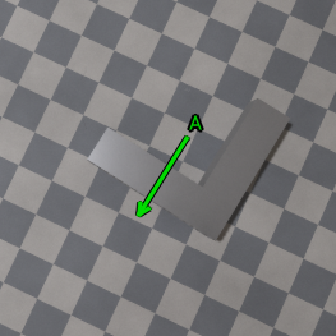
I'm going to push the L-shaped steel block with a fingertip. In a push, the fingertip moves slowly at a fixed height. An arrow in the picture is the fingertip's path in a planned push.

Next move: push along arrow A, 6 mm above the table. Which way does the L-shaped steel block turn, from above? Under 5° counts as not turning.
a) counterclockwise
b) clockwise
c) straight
a
